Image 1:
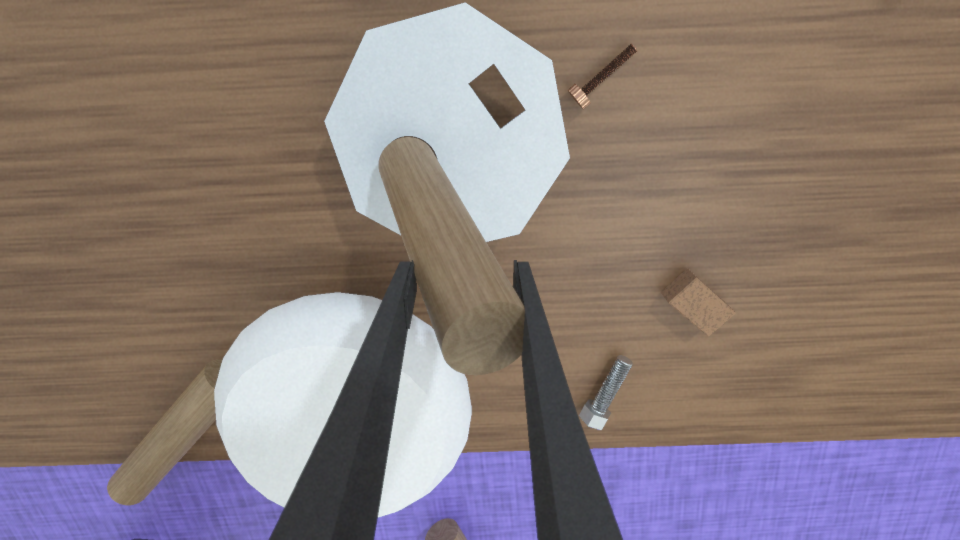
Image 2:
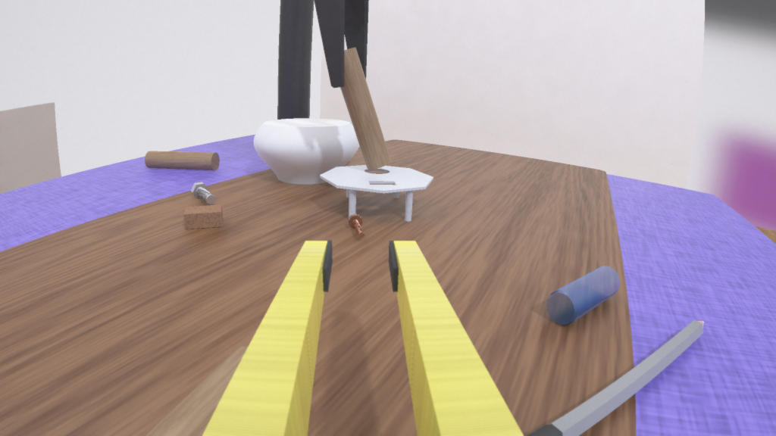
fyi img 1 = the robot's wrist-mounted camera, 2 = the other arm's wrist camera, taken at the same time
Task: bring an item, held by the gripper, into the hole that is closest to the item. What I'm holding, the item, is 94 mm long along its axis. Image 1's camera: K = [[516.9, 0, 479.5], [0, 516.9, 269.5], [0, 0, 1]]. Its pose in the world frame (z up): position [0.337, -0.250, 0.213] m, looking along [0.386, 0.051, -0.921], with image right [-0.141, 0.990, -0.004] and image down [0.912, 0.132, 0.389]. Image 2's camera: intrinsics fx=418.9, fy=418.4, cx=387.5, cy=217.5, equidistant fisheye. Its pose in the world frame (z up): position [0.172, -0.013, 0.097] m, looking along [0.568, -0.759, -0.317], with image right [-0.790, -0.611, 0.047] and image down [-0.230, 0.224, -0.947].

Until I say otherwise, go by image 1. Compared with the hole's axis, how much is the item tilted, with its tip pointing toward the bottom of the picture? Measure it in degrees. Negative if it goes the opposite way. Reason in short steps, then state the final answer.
Tip at (407, 164)
50 mm back along its center line: (440, 235)
If it were straight, that would be at (381, 203)
The difference has a component of 36.2 px toward the bottom of the picture
At about 3.57 px/mm, that's 36.2 / 3.57 = 10.1 mm
Its rear end leans asin(10.1 / 50) = 12° that way, so its tip points toward the top of the picture
Final answer: -12
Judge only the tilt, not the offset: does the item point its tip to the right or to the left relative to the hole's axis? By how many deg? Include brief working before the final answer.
Tip at (407, 164)
50 mm back along its center line: (440, 235)
If it were straight, that would be at (381, 203)
The difference has a component of 55.0 px to the right
At about 3.72 px/mm, that's 55.0 / 3.72 = 14.8 mm
Its rear end leans asin(14.8 / 50) = 17° that way, so its tip points to the left
Final answer: Left, 17°
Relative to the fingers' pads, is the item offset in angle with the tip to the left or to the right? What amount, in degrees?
Left, 17°
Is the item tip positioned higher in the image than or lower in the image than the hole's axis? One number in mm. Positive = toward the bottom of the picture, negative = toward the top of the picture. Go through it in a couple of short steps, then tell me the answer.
Tip at (407, 164), hole at (409, 164)
Gap along the axis ≈ 6.3 mm
Pushed straight in, it lands at (409, 161)
Its miss has a component of 3.5 px toward the top of the picture
Scale that way ≈ 2.76 px/mm
Offset = 3.5 / 2.76 = 1.3 mm
Final answer: -1.3
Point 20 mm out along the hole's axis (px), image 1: (402, 177)
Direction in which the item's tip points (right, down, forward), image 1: [-0.29, -0.55, 0.78]
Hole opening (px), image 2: (377, 171)
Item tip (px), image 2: (378, 163)
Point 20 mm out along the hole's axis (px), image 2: (378, 146)
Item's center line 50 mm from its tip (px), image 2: (360, 105)
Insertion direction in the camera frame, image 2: [-0.05, 0.95, 0.32]
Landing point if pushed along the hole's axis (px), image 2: (378, 171)
